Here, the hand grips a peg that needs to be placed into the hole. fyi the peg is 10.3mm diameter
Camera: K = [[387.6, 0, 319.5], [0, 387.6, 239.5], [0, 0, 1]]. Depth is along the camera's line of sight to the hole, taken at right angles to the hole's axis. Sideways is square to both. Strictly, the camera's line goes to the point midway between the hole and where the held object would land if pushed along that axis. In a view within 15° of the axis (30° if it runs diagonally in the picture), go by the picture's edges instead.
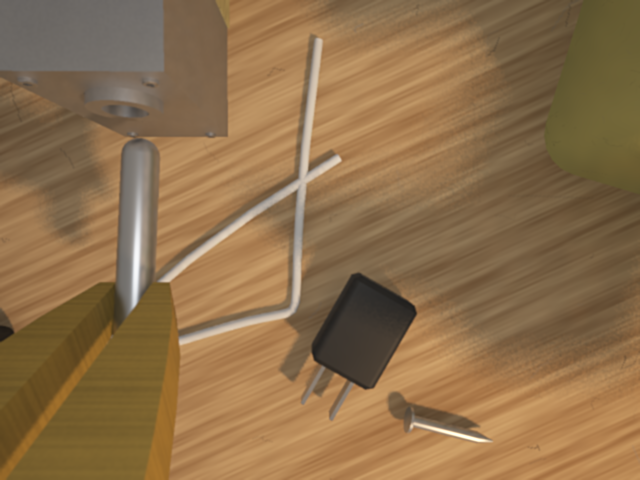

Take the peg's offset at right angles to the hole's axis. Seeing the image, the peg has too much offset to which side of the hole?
The right
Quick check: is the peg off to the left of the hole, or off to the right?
It's off to the right.
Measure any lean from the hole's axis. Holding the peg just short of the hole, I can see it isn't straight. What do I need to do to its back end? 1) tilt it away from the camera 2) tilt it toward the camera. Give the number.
1
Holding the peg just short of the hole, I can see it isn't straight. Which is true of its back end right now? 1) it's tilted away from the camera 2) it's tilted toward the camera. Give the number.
2
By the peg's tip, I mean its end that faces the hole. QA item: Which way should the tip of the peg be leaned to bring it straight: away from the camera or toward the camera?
The tip should be leaned 2.8° toward the camera.
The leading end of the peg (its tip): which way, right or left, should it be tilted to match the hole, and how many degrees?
Left, 3.0°
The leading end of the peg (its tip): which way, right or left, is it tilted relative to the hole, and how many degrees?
Right, 3.0°
